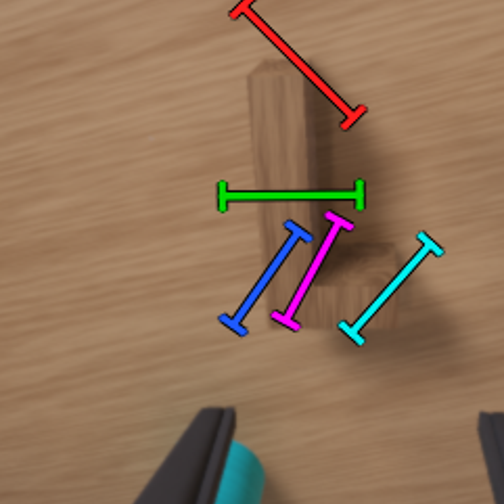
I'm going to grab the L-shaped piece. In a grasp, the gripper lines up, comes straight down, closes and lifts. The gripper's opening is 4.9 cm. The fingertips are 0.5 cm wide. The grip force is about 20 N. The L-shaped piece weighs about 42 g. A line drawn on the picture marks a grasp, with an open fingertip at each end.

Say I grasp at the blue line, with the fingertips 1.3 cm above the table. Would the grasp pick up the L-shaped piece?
No
